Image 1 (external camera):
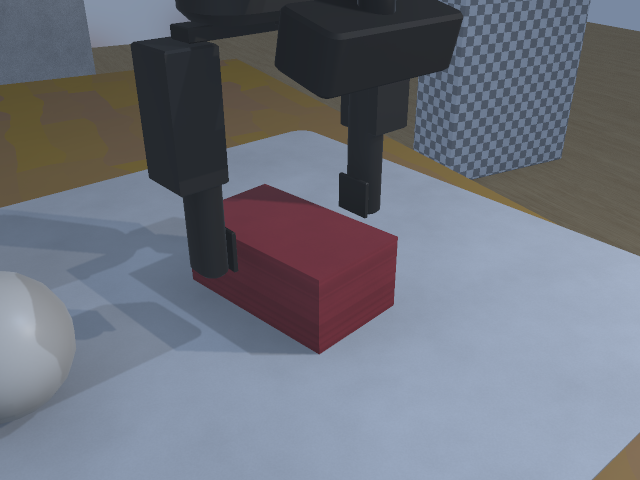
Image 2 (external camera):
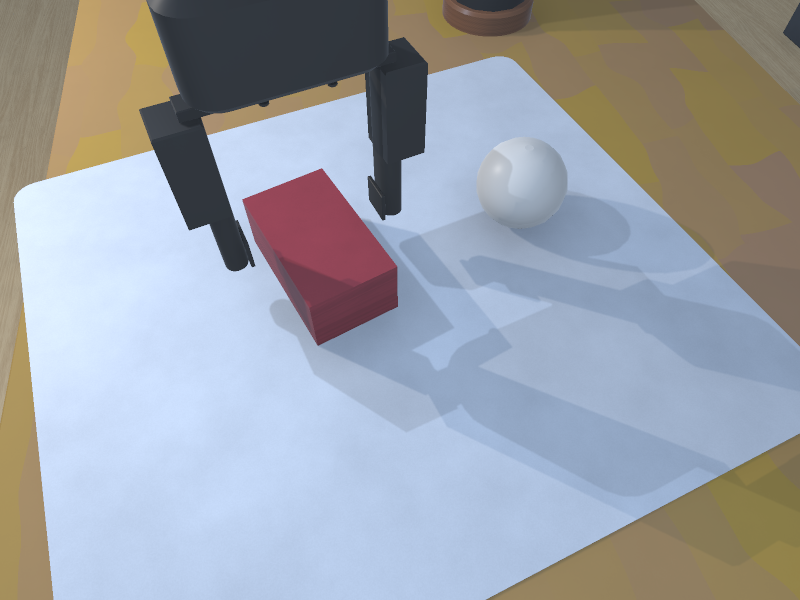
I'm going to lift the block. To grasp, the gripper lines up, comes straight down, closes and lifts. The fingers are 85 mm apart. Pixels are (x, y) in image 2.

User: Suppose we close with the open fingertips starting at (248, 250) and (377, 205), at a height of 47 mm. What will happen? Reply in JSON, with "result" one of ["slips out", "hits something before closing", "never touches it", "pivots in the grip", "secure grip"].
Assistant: {"result": "never touches it"}
